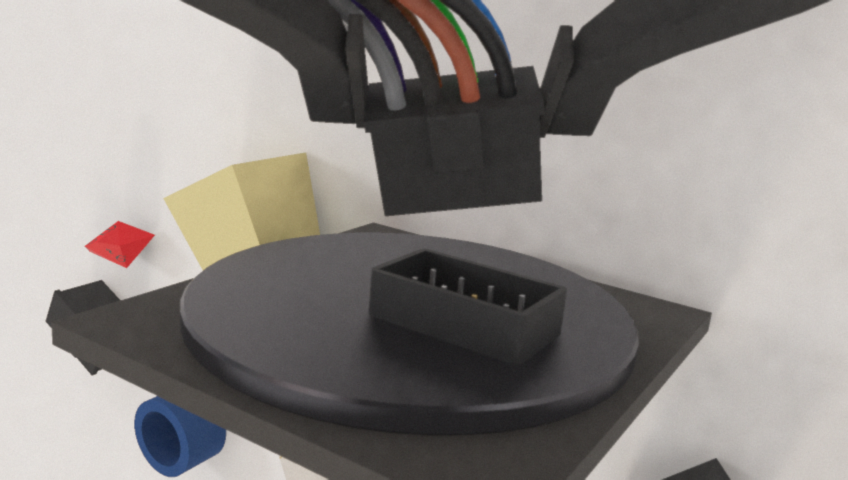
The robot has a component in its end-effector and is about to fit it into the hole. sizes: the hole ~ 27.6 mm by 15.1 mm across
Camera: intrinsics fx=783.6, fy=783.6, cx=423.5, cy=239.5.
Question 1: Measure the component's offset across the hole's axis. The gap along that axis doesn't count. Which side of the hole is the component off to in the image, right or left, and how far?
Left, 3 mm

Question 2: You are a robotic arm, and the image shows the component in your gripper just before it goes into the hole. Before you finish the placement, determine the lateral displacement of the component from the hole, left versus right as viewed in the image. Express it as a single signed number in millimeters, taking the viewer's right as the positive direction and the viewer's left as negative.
-3 mm

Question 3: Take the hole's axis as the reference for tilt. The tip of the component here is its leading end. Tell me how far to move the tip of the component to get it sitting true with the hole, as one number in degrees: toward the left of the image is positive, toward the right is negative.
10°

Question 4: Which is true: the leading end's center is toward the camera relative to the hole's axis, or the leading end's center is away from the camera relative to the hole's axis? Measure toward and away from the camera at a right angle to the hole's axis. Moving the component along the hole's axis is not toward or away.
away

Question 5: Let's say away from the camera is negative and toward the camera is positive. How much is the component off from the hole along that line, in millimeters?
-9 mm

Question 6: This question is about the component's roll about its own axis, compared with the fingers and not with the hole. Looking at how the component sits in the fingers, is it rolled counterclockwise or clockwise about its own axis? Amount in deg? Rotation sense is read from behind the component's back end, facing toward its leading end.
counterclockwise, 1 degree

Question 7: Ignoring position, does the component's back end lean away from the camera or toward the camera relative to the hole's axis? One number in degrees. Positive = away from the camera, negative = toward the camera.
-19

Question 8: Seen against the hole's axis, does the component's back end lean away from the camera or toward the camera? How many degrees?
toward, 19 degrees

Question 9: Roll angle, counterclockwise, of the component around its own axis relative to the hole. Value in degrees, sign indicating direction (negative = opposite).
32

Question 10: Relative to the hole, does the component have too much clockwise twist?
No.

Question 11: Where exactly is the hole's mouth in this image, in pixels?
[468, 278]

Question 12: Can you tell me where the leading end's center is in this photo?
[461, 188]

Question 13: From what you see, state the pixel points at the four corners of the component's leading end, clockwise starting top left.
[388, 174], [533, 160], [542, 202], [384, 217]

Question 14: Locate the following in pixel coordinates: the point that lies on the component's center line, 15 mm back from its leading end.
[453, 111]

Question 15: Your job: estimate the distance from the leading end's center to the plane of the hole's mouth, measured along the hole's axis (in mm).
14 mm

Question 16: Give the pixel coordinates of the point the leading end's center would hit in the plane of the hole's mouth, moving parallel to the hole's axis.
[454, 260]
